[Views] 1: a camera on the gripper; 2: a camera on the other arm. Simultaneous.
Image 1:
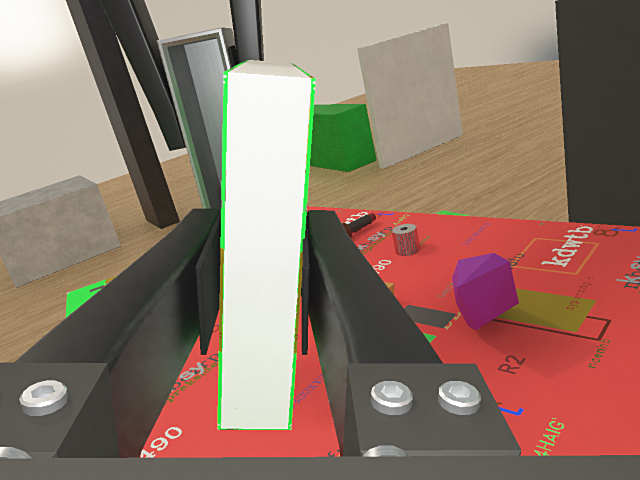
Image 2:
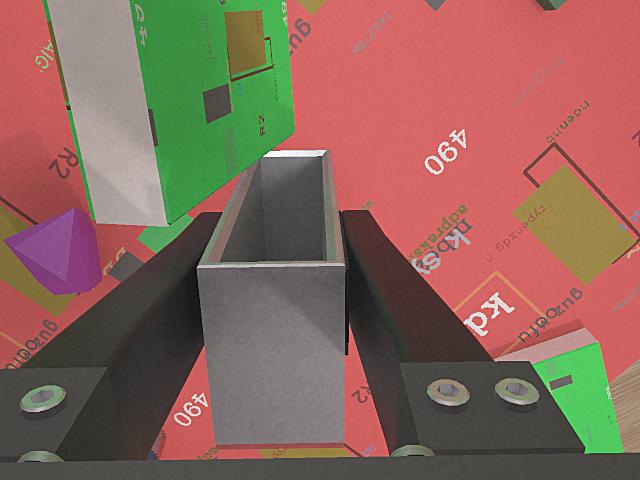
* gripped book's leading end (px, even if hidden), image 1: x=265, y=165
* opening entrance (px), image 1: x=218, y=148
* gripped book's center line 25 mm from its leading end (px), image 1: x=265, y=178
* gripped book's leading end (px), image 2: x=217, y=168
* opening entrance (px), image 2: x=284, y=189
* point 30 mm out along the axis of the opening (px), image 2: x=279, y=70
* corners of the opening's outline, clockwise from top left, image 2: x=260, y=152, x=321, y=151, x=327, y=257, x=216, y=258
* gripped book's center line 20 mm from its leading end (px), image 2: x=208, y=94
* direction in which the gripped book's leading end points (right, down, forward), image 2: [0.05, 0.92, 0.39]
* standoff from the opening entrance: 3.2 mm
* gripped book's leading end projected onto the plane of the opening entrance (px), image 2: x=218, y=179
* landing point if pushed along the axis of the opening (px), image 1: x=265, y=164

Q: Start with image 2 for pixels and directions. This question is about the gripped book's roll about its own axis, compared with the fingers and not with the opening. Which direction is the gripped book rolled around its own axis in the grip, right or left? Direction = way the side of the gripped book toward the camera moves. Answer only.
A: left

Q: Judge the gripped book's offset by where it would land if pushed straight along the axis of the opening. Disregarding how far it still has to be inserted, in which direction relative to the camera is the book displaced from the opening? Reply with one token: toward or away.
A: away

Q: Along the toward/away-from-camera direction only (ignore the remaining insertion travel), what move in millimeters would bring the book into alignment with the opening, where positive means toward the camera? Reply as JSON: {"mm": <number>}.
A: {"mm": 13.1}

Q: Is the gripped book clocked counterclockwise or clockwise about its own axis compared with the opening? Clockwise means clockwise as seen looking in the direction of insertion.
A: clockwise

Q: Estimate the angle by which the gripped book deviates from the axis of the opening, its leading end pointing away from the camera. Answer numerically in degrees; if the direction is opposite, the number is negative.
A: 1
